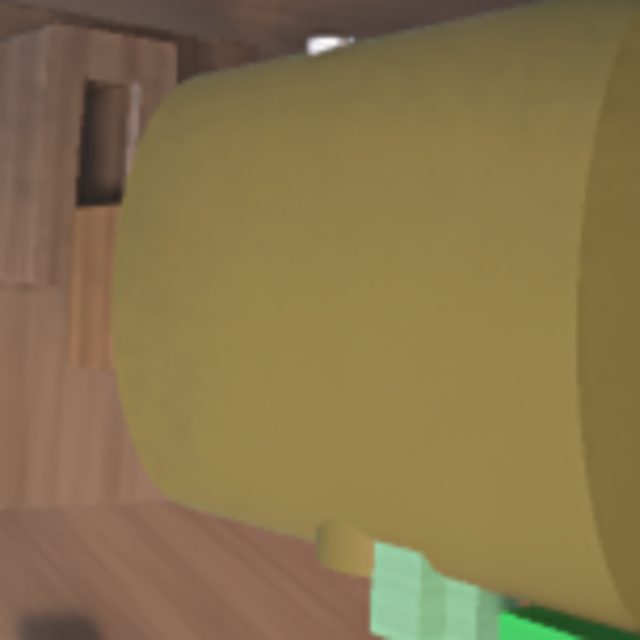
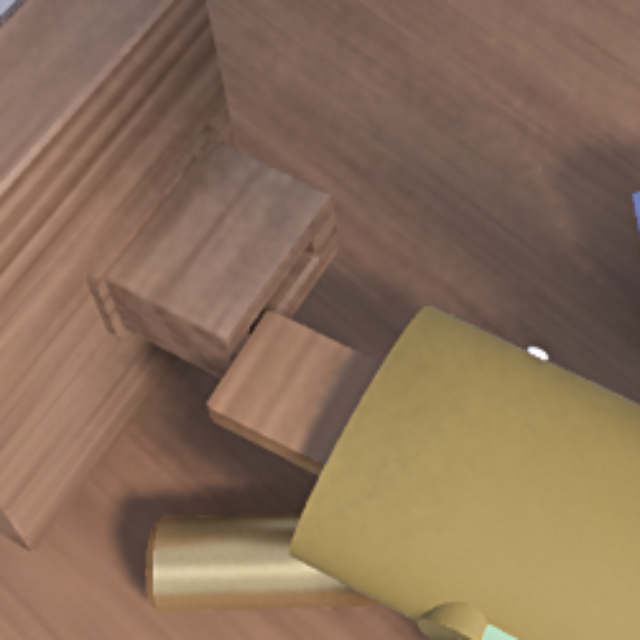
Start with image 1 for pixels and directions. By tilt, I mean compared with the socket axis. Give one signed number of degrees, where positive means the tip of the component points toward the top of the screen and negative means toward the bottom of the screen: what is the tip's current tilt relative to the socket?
-2
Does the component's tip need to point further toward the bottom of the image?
No
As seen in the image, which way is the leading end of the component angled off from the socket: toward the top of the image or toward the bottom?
bottom
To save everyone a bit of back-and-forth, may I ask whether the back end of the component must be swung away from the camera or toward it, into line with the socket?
Toward
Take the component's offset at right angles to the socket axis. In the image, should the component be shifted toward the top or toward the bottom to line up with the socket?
Toward the top
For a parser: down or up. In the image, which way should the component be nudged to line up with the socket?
up
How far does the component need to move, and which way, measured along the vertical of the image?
17 mm toward the top
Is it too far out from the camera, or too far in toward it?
Too far in toward the camera, 4 mm.
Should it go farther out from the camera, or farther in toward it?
Farther out from the camera, 4 mm.
